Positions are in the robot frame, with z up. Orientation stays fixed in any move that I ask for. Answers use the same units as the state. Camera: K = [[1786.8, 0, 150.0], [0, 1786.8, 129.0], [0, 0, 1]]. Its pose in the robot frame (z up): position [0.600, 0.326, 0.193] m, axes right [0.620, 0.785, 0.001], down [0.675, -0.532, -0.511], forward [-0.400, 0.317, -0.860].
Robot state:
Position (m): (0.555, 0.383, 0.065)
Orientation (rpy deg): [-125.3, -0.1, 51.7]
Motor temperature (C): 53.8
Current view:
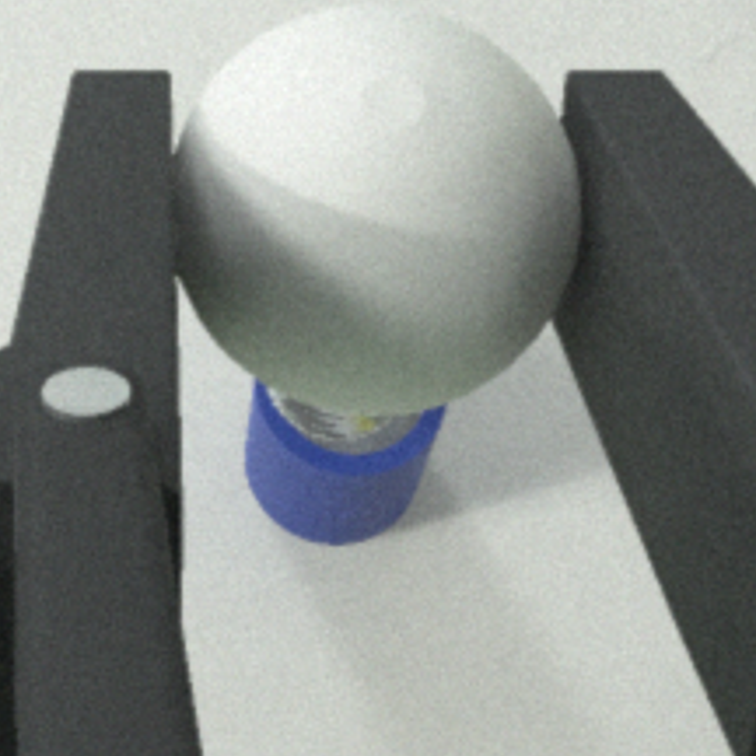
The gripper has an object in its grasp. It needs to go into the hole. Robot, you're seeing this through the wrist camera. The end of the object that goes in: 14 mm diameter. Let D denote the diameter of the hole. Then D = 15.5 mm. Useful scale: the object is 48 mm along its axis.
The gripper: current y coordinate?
0.383 m
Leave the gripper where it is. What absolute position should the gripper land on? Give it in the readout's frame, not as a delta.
(0.555, 0.383, 0.065)
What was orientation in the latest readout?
[-125.3, -0.1, 51.7]
